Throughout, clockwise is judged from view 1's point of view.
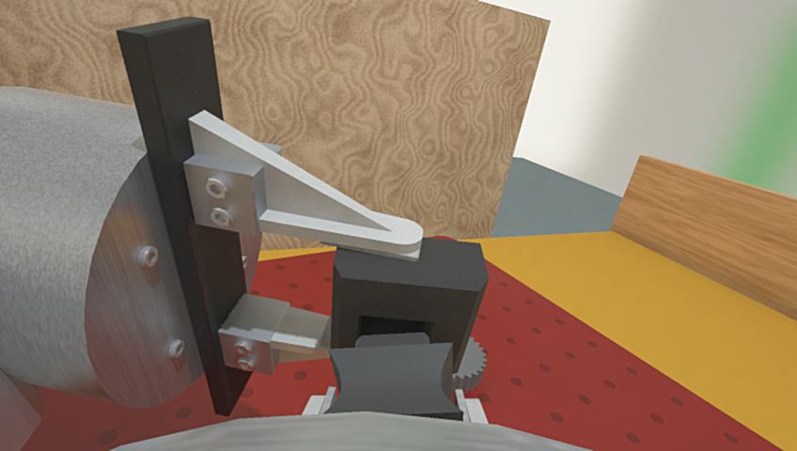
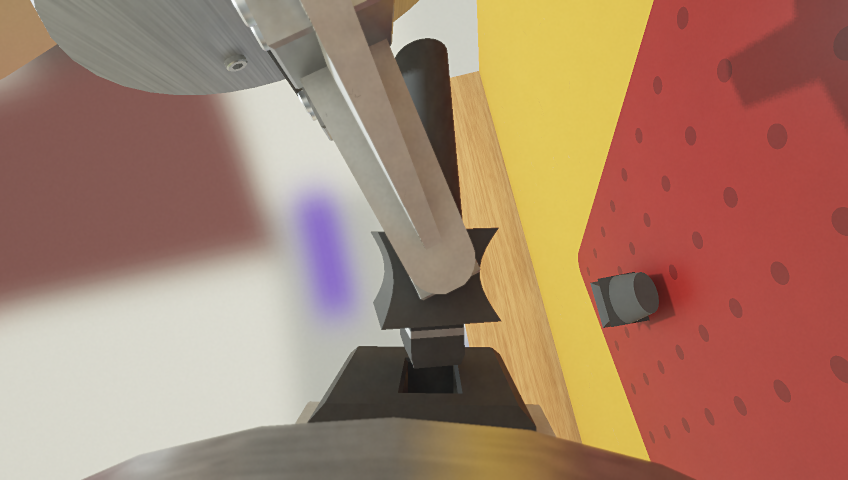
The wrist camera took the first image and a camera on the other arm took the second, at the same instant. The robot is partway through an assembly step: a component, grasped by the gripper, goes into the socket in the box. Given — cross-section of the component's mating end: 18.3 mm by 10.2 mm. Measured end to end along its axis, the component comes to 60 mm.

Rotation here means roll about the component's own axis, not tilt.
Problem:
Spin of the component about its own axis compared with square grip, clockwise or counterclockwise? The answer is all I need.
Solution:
counterclockwise
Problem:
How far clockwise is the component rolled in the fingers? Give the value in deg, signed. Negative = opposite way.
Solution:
-4
